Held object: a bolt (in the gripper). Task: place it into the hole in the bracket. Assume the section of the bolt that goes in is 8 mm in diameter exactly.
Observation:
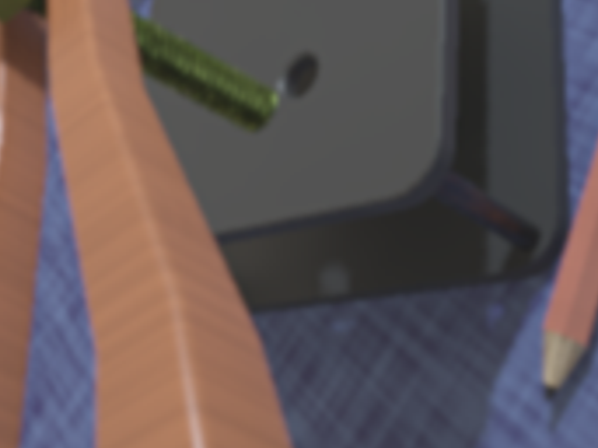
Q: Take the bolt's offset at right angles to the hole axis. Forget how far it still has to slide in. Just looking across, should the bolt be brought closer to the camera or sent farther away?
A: farther away
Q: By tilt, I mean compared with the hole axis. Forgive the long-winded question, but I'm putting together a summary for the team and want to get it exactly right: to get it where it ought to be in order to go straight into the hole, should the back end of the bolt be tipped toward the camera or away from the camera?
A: Toward
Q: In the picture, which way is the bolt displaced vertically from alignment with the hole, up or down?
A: Down
